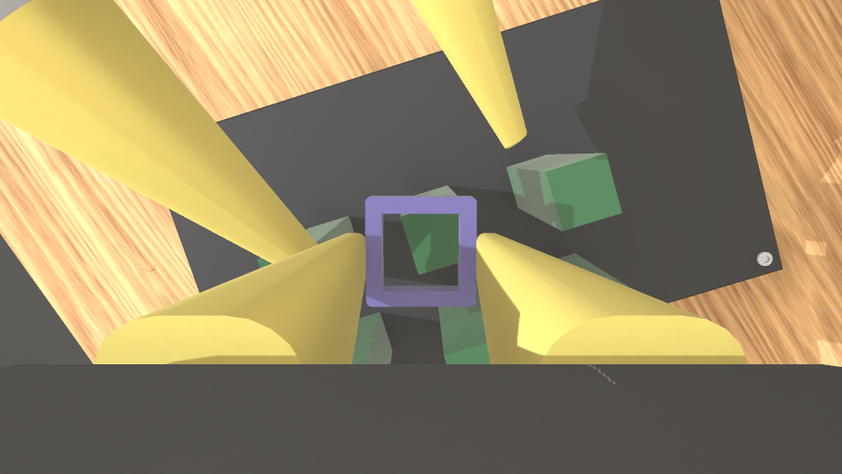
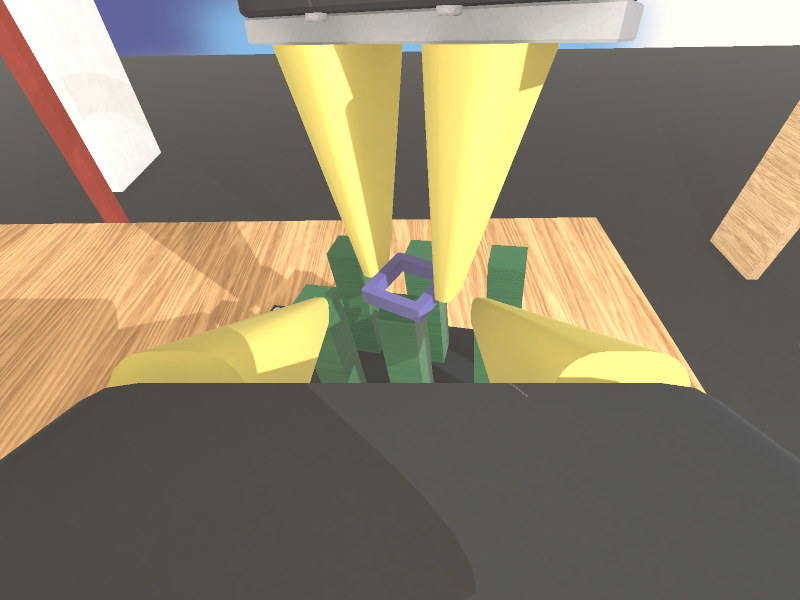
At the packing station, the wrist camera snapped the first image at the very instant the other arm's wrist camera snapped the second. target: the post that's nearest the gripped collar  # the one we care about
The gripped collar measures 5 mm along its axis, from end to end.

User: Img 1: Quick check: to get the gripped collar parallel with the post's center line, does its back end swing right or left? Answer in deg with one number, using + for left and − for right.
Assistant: 0
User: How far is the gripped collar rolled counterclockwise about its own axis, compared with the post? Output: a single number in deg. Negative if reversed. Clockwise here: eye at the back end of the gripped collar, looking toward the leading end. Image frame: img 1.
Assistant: -17
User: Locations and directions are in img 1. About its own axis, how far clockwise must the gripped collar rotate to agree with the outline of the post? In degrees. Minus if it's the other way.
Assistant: -17
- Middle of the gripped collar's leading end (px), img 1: (420, 248)
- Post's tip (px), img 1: (438, 236)
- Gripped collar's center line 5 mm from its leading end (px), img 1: (420, 252)
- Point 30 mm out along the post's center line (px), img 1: (443, 259)
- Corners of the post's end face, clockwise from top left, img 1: (400, 216), (459, 198), (477, 257), (418, 274)
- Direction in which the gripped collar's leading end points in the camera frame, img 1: [0.00, -0.13, 0.99]
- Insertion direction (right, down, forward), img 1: [0.00, -0.13, 0.99]
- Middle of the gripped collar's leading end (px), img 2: (409, 291)
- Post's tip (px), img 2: (400, 307)
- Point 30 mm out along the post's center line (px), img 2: (387, 234)
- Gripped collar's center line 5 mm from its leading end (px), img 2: (408, 279)
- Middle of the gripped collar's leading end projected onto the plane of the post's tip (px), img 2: (412, 308)
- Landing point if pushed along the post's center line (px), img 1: (420, 243)
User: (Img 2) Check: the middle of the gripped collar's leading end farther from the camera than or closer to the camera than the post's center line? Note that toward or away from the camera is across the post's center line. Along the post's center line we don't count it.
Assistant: Closer
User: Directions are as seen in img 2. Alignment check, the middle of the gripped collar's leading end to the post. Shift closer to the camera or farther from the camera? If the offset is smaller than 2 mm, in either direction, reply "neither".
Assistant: neither
